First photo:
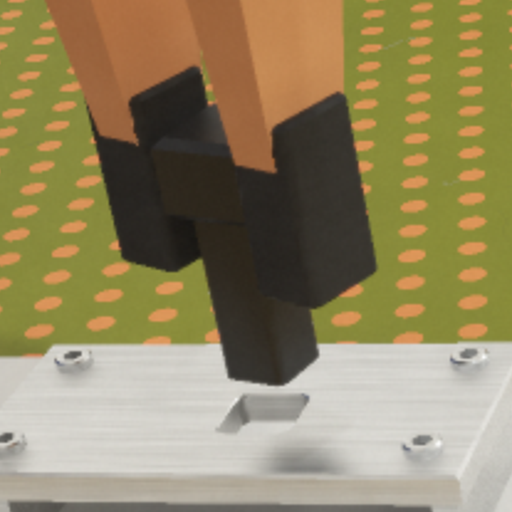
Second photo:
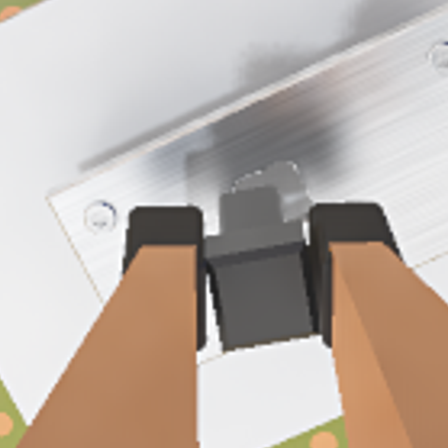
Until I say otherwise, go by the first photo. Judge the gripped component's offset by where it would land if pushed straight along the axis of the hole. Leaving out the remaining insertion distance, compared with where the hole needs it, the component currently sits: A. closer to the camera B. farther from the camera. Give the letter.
A
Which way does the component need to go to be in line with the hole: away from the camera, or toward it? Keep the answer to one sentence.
It needs to go away from the camera.
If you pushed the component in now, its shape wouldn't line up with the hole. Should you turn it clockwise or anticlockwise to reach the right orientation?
Turn it anticlockwise.
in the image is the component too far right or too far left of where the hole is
too far right
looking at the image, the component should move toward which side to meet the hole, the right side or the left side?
the left side
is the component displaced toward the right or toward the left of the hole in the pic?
toward the right
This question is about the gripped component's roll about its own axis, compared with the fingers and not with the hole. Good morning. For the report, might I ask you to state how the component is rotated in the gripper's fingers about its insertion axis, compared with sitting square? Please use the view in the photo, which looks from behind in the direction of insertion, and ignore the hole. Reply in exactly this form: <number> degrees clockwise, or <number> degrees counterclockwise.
9 degrees counterclockwise
